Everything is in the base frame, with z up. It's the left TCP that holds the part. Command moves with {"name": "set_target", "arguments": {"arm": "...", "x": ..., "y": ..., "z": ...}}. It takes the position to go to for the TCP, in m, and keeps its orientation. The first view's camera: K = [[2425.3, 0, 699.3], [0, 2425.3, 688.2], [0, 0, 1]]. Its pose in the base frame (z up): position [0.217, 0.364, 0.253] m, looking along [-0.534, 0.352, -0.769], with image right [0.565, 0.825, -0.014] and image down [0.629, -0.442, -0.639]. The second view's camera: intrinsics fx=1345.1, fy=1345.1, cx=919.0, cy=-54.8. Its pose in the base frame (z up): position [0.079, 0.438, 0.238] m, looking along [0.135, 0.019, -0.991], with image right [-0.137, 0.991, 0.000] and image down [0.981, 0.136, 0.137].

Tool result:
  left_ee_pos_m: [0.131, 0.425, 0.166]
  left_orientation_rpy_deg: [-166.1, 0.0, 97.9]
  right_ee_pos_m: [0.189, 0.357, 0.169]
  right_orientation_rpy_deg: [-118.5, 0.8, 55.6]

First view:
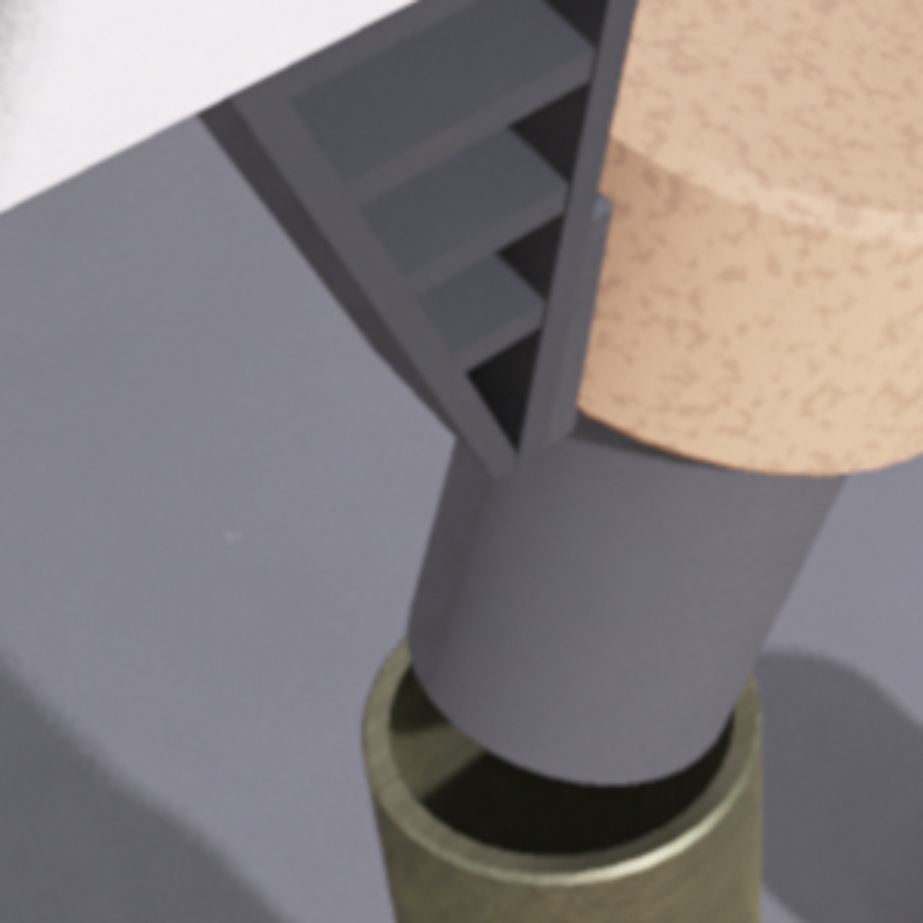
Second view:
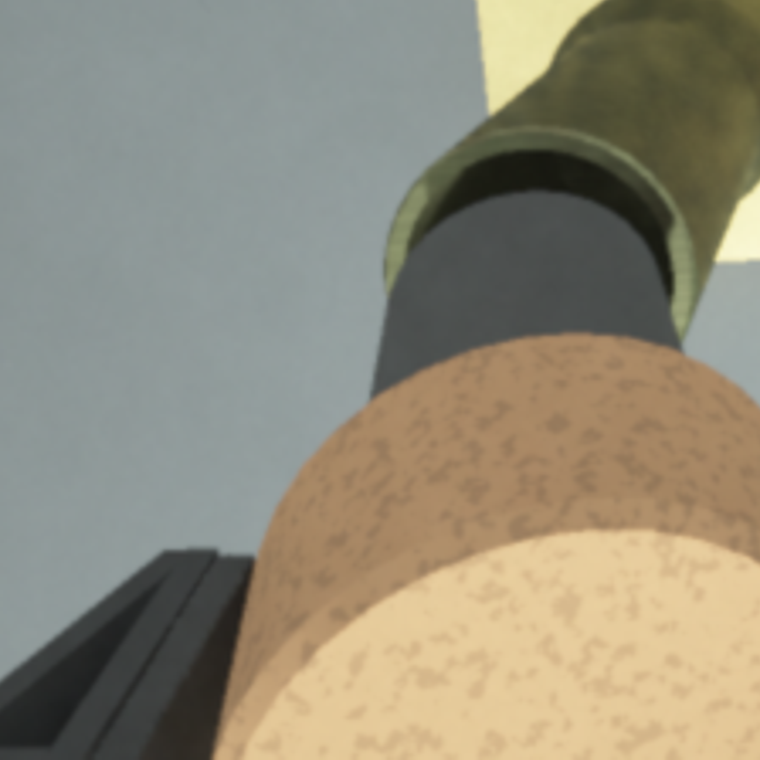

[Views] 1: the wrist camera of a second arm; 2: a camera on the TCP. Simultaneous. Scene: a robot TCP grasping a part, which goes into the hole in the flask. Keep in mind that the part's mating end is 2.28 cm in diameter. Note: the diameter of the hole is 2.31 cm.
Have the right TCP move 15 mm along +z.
{"name": "set_target", "arguments": {"arm": "right", "x": 0.189, "y": 0.357, "z": 0.184}}

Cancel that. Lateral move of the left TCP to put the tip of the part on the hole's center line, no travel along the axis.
{"name": "set_target", "arguments": {"arm": "left", "x": 0.130, "y": 0.424, "z": 0.166}}
